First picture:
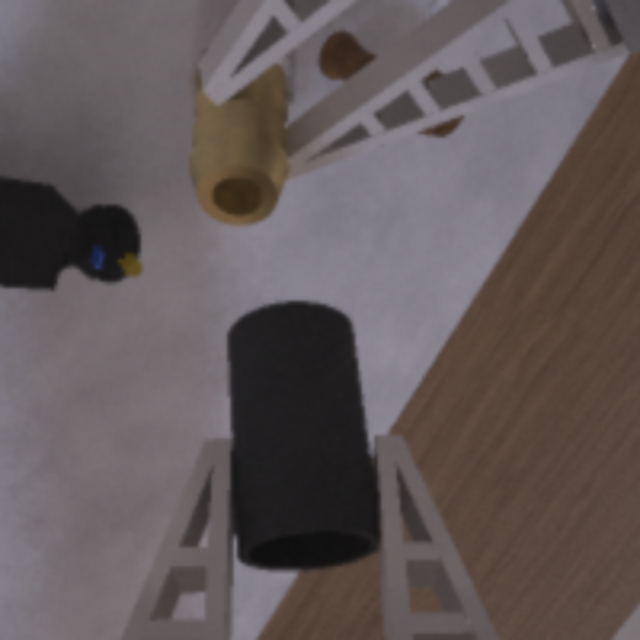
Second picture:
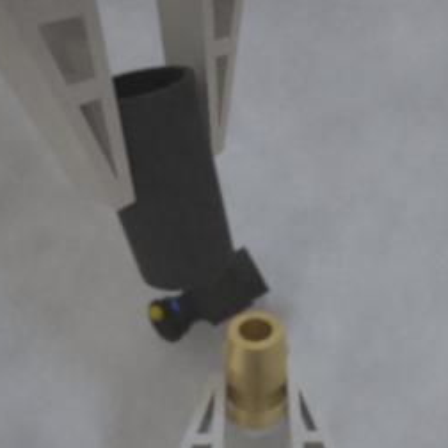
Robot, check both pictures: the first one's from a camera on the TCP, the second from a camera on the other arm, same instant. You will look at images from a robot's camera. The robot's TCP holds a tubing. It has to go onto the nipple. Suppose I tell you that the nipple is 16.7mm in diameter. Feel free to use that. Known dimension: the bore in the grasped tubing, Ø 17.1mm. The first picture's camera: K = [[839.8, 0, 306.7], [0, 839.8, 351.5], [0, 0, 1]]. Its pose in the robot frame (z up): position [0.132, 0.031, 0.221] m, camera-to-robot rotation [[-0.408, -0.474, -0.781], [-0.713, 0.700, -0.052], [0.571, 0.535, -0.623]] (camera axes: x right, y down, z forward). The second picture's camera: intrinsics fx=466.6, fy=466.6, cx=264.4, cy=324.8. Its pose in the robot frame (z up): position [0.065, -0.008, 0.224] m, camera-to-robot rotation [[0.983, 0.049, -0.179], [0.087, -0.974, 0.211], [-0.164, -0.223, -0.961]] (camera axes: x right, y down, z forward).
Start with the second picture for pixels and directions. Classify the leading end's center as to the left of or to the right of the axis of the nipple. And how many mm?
Left, 13.8 mm
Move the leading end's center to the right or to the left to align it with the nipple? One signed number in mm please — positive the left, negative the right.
-13.8
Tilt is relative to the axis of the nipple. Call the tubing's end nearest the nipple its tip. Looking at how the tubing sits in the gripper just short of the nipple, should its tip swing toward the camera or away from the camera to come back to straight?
Its tip should swing 2° away from the camera.
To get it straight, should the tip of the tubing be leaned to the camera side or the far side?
Lean it 2° to the far side.
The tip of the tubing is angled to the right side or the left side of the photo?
It is angled to the right side.
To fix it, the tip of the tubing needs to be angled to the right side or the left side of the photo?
It needs to be angled to the left side.
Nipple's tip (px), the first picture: [237, 196]
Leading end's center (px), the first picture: [290, 334]
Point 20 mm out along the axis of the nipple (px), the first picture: [234, 290]
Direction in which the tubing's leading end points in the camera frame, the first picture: [-0.09, -0.87, 0.49]
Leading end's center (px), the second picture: [188, 262]
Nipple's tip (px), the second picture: [255, 329]
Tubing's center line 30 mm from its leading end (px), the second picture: [142, 113]
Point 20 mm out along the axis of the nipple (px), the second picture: [254, 260]
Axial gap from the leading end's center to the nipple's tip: 19.7 mm
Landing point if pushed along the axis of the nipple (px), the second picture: [197, 331]
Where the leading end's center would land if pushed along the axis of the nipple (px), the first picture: [289, 245]
